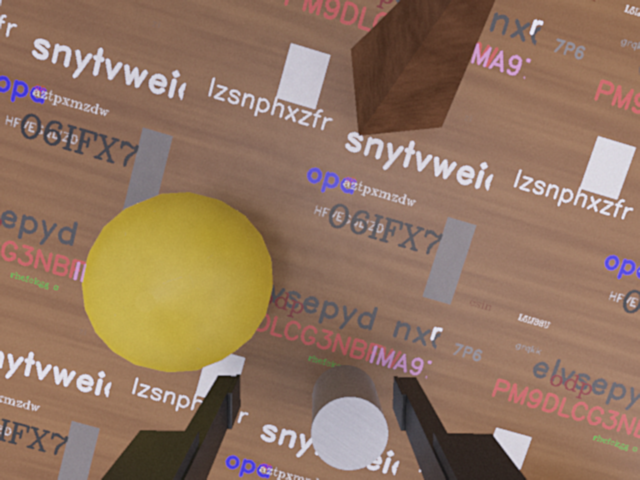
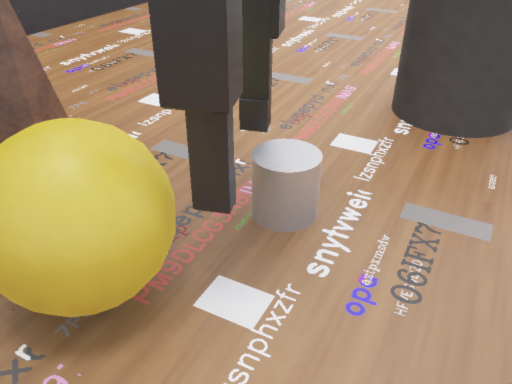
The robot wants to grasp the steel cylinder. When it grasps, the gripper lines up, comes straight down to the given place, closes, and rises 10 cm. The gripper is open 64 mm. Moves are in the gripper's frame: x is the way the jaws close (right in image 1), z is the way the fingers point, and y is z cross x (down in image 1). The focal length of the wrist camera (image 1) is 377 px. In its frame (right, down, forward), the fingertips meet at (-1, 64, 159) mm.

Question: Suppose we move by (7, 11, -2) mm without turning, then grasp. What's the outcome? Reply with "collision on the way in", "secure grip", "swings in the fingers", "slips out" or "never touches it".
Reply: never touches it

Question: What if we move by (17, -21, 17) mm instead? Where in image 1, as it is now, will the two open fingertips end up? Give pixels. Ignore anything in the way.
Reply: (284, 329) and (423, 330)

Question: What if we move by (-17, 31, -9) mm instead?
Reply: (194, 475) and (352, 476)

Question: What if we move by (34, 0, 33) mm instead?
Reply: (321, 359) and (447, 360)
